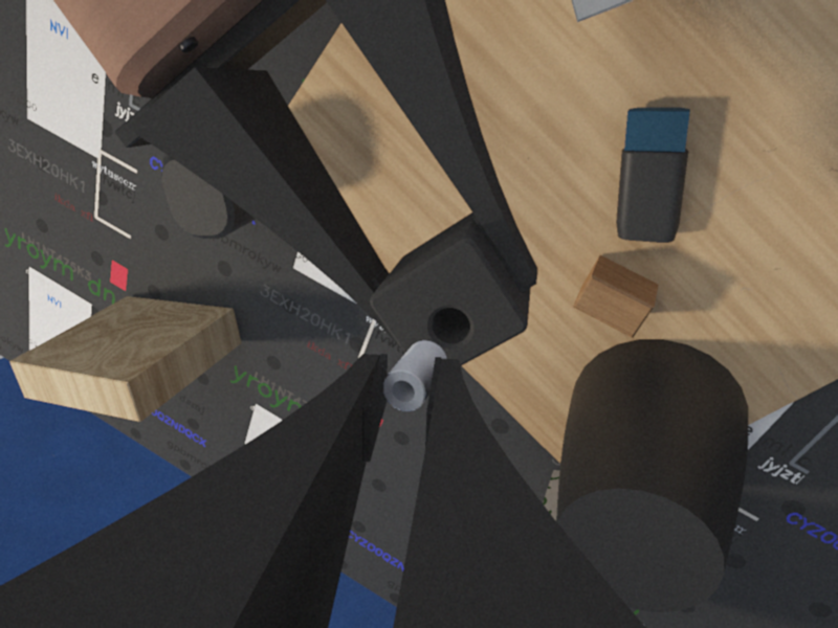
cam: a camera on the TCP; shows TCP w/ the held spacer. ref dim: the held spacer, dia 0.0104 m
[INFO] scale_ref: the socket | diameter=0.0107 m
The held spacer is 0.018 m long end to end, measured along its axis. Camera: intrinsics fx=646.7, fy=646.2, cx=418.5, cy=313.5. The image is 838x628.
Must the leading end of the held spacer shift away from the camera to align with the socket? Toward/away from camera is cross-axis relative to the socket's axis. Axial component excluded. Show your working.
Leading end at (427, 360), socket at (450, 327)
Gap along the axis ≈ 16.7 mm
Pushed straight in, it lands at (437, 334)
Its miss has a component of 11.5 px away from the camera
Scale that way ≈ 3.35 px/mm
Offset = 11.5 / 3.35 = 3.4 mm
Final answer: No

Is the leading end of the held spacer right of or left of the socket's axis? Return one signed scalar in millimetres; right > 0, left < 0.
-2.4

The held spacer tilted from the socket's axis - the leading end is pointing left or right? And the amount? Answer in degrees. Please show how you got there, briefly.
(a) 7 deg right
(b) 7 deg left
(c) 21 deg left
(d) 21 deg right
Leading end at (427, 360)
10 mm back along its center line: (414, 376)
If it were straight, that would be at (419, 377)
The difference has a component of 5.4 px left
At about 4.23 px/mm, that's 5.4 / 4.23 = 1.3 mm
Its tail end leans asin(1.3 / 10) = 7° that way, so its leading end points right
Final answer: a
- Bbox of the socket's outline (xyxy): [431, 309, 469, 345]
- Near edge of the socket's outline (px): (457, 310)
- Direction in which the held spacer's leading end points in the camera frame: [0.32, -0.33, 0.89]
